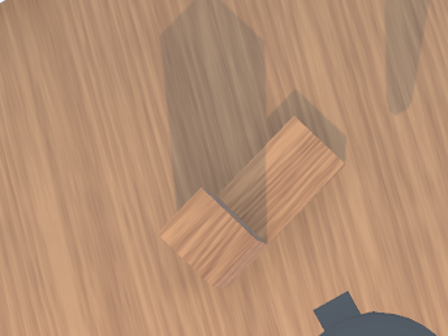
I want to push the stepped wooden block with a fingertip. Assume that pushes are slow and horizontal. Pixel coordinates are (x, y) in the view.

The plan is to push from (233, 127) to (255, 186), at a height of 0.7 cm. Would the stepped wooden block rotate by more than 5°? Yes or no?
Yes
